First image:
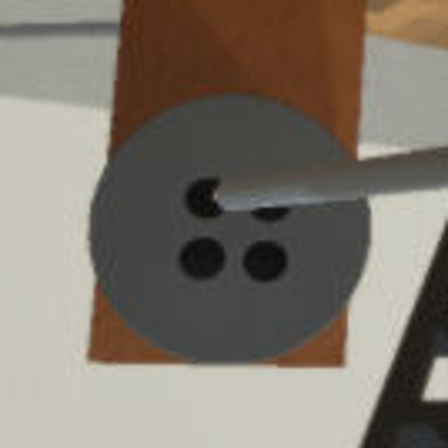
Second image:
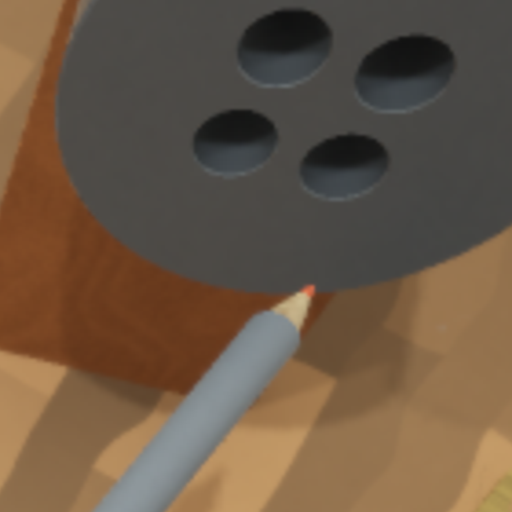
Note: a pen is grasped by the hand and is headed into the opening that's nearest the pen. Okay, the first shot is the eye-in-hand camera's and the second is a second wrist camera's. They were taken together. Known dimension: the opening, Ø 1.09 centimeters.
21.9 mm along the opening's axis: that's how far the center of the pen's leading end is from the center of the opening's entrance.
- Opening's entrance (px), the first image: (207, 196)
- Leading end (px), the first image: (213, 196)
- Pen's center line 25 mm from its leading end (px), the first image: (261, 190)
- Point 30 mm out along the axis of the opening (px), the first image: (208, 181)
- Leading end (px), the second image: (311, 287)
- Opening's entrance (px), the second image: (343, 168)
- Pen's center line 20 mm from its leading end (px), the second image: (227, 390)
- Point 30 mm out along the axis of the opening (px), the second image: (301, 353)
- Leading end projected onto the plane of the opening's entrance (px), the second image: (342, 152)
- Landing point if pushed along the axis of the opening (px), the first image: (212, 206)
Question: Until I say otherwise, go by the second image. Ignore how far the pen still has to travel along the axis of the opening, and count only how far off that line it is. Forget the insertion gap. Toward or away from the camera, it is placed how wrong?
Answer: Too much toward the camera
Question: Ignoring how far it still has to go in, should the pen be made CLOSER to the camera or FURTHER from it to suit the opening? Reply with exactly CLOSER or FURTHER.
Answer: FURTHER
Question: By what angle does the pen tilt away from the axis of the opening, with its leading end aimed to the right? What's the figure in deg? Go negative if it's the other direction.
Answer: 21
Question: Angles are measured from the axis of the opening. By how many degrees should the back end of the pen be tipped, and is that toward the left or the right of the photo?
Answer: 21°, toward the right.
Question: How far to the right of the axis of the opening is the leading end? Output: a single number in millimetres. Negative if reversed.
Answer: -1
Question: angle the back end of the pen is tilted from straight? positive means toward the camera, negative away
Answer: +9°
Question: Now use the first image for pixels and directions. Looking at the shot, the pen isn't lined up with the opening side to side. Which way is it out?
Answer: Right
